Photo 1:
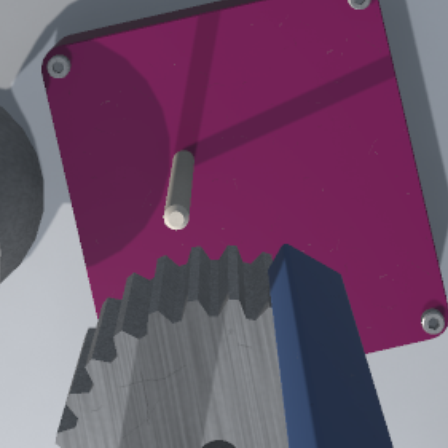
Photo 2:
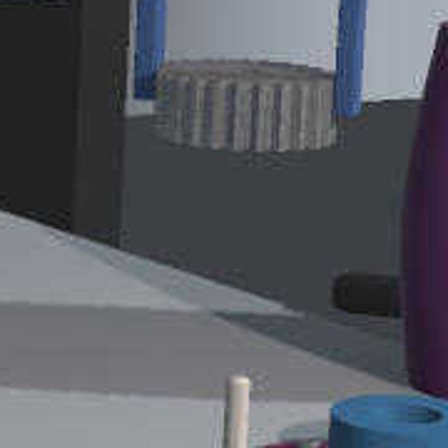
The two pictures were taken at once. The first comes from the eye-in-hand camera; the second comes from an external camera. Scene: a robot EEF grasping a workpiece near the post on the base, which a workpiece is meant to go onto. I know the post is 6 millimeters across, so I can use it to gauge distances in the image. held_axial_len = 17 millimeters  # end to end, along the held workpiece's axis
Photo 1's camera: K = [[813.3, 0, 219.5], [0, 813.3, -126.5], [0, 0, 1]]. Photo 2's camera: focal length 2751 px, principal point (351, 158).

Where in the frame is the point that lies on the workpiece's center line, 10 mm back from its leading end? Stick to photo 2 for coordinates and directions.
(246, 96)

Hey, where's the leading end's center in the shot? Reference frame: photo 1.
(219, 388)

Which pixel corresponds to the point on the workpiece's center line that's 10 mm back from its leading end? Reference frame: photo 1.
(218, 431)

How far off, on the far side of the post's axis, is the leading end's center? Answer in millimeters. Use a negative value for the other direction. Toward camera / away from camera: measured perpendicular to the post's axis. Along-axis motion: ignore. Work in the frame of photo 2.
10

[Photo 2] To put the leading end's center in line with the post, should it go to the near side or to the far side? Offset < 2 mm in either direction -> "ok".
Near side

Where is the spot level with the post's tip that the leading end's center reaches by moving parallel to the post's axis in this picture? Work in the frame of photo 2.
(232, 366)

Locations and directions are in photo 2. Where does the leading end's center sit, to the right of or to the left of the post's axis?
Left

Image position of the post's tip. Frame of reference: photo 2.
(238, 377)

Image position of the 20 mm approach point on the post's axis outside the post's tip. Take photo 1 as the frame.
(170, 259)

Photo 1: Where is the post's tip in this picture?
(176, 219)

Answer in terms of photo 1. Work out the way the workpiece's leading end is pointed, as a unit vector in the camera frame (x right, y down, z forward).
[0.00, 0.00, 1.00]

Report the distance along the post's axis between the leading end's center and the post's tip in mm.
60 mm

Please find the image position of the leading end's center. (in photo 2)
(244, 135)

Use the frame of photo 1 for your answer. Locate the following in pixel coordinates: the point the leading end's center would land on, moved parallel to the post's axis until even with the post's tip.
(219, 226)

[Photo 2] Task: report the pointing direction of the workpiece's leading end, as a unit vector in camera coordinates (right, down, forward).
[-0.06, 0.98, 0.17]
